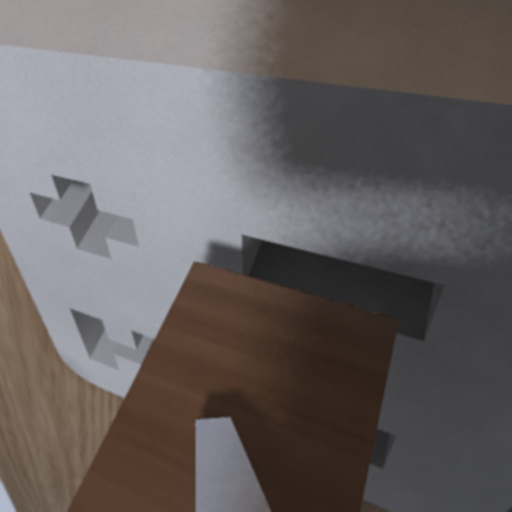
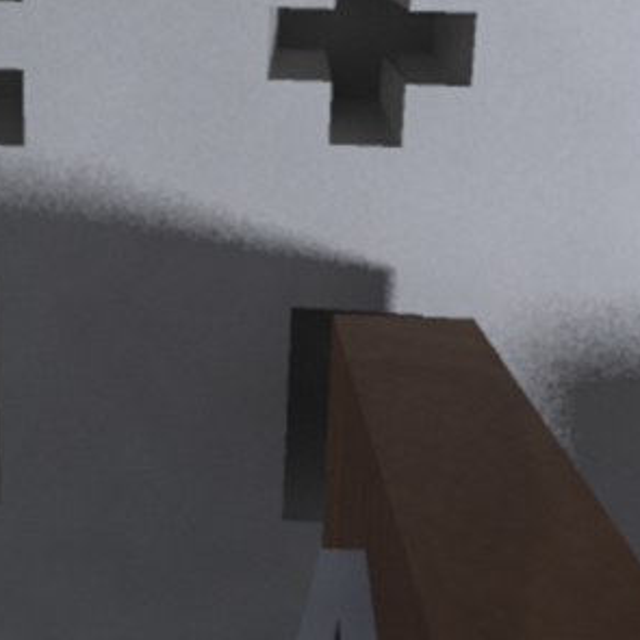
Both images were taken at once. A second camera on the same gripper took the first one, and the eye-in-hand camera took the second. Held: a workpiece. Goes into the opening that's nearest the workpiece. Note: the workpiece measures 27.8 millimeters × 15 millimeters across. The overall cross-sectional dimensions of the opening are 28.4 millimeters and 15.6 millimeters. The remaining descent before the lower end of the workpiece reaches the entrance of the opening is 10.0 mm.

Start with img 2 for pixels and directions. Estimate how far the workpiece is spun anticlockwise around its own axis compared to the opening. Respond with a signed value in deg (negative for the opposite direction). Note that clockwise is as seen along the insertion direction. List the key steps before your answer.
Across its tip, its midline runs from (333, 431) to (455, 434)
Matched to the opening, that would run from (333, 431) to (455, 434)
So it's rolled about 0°
So: 0
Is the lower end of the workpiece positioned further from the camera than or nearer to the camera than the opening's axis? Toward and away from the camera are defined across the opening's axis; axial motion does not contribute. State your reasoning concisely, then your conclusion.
Img 2: tip at (394, 432), opening at (350, 420)
Img 1: tip at (286, 315), opening at (331, 286)
Let g be the gap along the axis, d the offset away from img 2's camera, and s the offset to the right in img 2
s ≈ 4.8 mm
In img 2 it looks 1.5 mm out along the axis: 0.48 g + 0.88 d - 0.04 s = 1.5
In img 1 it looks 6.1 mm out along the axis: 0.83 g - 0.14 d - 0.55 s = 6.1
Solving: g = 9.9 mm, d = -3.5 mm
So: nearer
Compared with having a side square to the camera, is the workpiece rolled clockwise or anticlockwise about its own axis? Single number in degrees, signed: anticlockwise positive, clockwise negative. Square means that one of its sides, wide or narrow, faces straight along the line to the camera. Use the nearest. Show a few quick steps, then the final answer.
Across its tip, its midline runs from (333, 431) to (455, 434)
Square to the camera, that would run from (336, 451) to (452, 413)
So it's rolled about 21° clockwise
So: -21
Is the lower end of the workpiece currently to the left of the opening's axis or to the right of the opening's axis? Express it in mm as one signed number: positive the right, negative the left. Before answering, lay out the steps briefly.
Tip at (394, 432), opening at (350, 420)
Gap along the axis ≈ 10.0 mm
Pushed straight in, it lands at (386, 389)
Its miss has a component of 40.2 px to the right
Scale that way ≈ 8.3 px/mm
Offset = 40.2 / 8.3 = 4.8 mm
So: +4.8
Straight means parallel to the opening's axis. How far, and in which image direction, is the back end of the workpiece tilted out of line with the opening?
5° to the right
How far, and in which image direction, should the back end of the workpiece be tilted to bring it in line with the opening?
5° to the left
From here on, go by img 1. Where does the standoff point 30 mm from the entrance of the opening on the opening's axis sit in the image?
(279, 466)
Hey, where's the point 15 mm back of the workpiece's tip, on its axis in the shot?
(257, 401)
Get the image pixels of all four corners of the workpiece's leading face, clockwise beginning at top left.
(201, 262), (392, 317), (377, 372), (203, 315)
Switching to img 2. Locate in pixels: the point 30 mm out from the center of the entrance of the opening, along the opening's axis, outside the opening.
(365, 588)
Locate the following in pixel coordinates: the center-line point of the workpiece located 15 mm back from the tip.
(424, 515)
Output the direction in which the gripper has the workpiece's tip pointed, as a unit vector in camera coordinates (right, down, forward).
[0.01, -0.18, 0.98]
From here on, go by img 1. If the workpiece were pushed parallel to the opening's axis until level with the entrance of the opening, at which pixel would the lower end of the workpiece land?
(303, 264)
